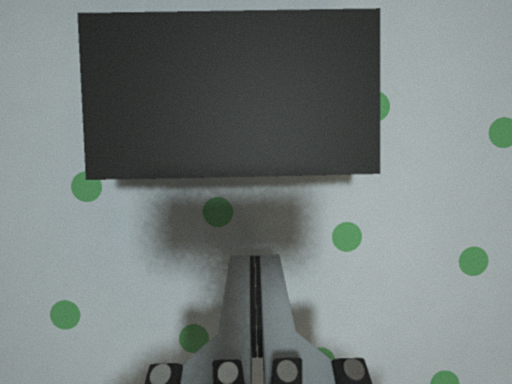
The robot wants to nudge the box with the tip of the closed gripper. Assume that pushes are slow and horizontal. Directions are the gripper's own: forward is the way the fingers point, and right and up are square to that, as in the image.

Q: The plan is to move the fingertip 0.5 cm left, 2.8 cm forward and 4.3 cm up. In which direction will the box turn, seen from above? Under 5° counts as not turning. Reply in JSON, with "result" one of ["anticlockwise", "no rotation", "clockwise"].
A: {"result": "no rotation"}

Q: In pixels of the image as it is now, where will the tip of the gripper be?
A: (236, 123)

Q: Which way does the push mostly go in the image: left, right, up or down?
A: up

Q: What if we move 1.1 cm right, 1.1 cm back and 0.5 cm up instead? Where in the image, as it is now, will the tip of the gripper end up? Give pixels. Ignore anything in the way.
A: (291, 290)

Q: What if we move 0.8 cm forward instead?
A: (254, 254)

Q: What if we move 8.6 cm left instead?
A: (9, 277)
